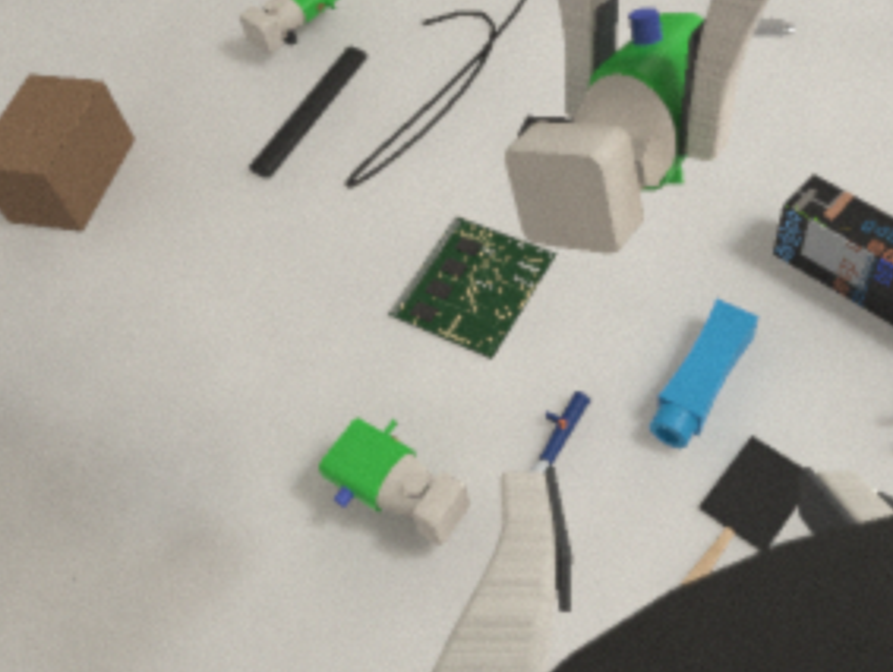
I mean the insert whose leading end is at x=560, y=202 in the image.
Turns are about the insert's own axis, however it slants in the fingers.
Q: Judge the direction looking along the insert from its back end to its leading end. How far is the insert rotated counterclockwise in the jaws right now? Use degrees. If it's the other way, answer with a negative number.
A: -15
